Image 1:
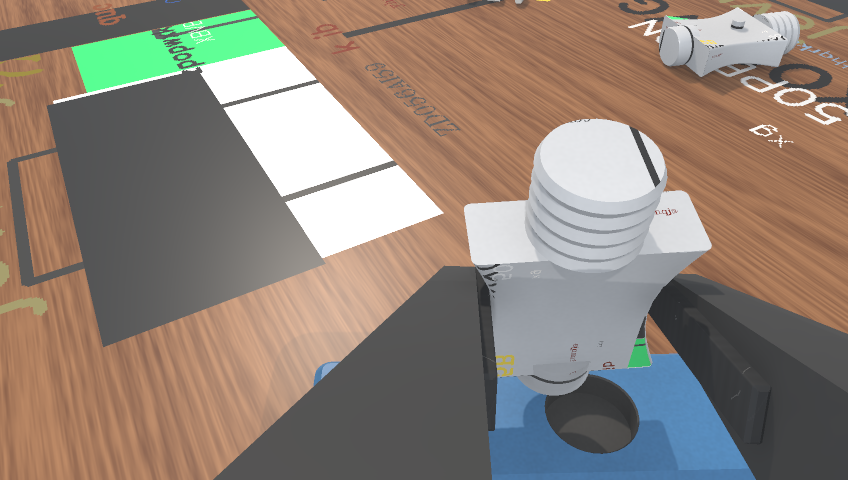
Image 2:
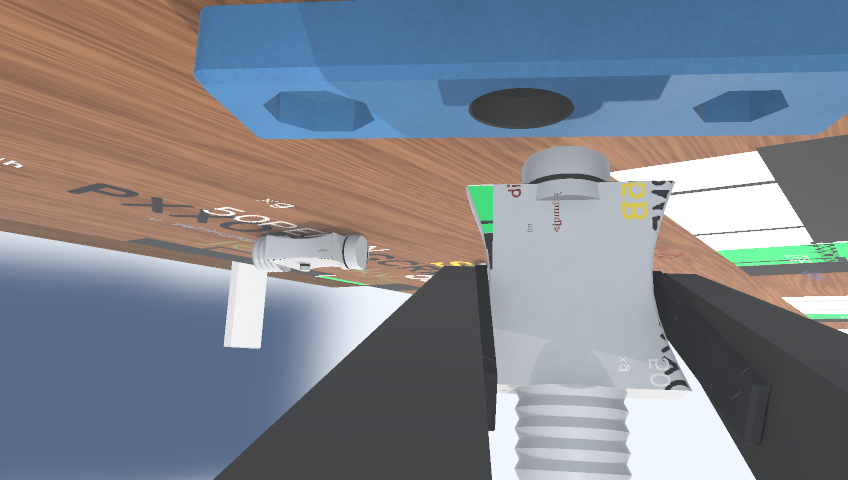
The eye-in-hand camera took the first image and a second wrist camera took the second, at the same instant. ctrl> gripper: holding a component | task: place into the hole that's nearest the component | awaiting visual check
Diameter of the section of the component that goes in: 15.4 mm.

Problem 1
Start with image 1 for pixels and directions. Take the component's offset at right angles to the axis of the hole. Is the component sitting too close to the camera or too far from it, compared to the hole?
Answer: Too far
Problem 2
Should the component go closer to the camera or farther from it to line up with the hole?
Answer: Closer
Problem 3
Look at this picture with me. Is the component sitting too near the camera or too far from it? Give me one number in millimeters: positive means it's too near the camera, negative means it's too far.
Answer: -3 mm
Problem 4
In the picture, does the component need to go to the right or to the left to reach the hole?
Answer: It needs to go to the right.
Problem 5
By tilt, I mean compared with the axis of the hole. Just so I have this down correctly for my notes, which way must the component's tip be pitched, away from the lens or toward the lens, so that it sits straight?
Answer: Toward
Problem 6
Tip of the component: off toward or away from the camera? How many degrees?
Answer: Away, 8.2°
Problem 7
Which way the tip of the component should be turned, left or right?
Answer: It should be turned to the right.
